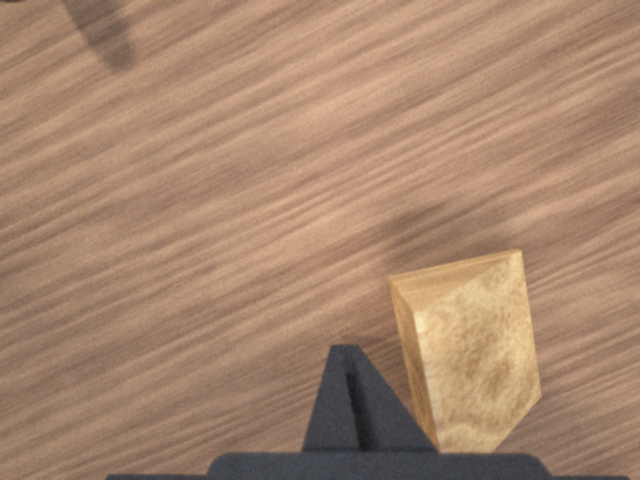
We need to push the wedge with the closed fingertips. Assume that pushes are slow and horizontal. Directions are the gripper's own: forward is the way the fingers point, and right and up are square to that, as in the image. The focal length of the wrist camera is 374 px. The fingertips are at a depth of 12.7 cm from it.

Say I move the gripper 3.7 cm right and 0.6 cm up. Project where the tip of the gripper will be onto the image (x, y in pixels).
(453, 346)

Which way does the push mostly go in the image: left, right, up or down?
right

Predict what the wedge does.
It slides, and turns clockwise by about 15° (seen from above).

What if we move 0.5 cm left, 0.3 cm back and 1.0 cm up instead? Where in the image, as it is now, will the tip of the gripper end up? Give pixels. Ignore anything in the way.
(331, 335)
